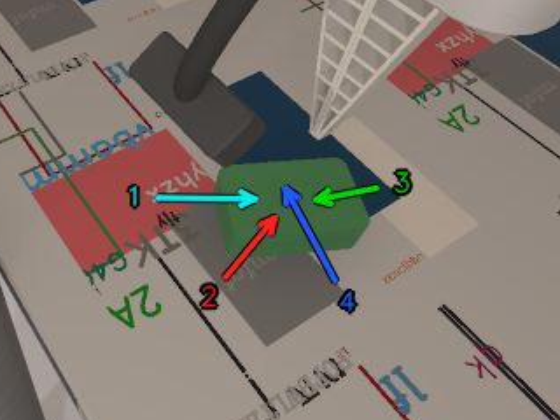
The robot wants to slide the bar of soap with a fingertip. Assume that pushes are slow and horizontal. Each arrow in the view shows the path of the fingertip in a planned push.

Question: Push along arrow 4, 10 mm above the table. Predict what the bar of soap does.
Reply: It slides, and turns counterclockwise by about 35° (seen from above).
